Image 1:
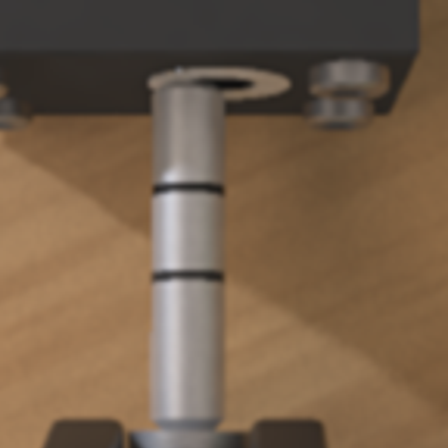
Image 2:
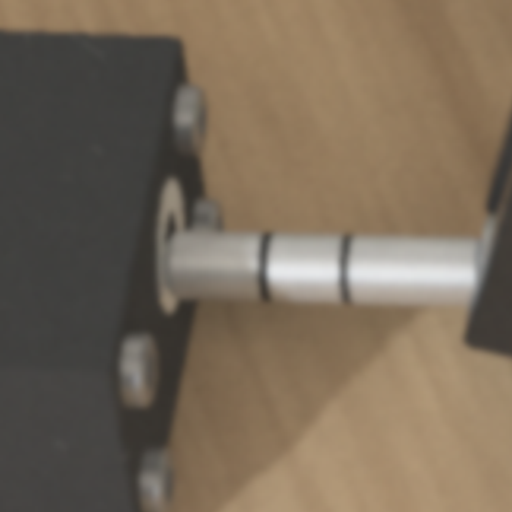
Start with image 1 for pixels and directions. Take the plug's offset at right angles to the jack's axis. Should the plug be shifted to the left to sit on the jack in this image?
No

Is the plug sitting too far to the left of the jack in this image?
Yes

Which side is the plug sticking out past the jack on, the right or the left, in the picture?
left
